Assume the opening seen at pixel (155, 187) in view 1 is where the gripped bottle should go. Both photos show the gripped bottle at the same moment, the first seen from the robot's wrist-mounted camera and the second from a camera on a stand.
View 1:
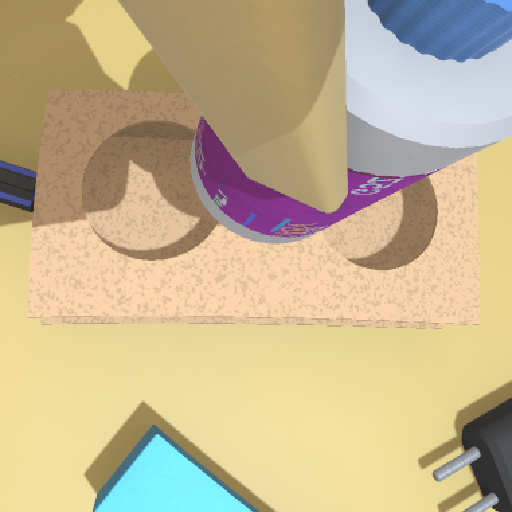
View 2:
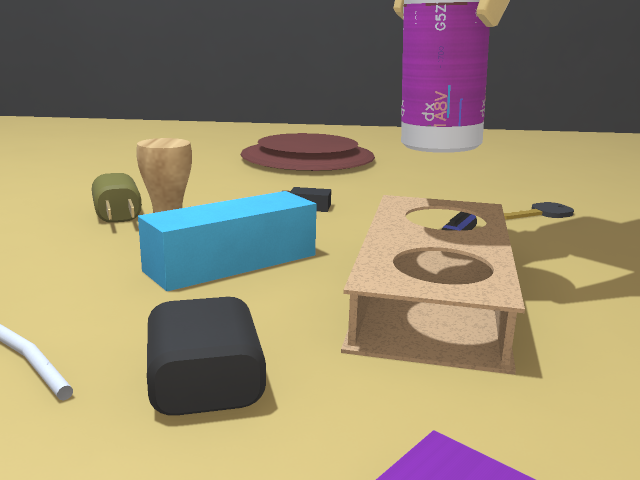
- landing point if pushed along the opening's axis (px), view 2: [433, 231]
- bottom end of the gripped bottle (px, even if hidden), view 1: [272, 164]
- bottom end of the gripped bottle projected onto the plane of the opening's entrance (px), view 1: [239, 210]
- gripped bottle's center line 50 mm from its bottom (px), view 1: [354, 73]
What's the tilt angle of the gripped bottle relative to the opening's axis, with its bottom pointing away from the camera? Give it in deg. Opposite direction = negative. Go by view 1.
3
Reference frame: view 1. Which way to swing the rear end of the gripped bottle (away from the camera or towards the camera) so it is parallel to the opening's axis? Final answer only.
away
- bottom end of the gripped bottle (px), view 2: [441, 145]
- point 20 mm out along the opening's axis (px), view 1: [158, 164]
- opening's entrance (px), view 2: [445, 217]
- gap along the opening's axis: 41 mm
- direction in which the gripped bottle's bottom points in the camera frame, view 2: [0.02, 0.95, 0.33]
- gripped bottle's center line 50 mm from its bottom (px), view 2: [445, 28]
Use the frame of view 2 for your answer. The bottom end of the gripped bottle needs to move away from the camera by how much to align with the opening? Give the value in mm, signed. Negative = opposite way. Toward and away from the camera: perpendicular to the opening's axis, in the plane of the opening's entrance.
24
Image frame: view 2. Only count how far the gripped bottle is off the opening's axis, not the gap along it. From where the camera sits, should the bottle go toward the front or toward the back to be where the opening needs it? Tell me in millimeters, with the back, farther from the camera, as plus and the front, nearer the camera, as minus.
+24 mm
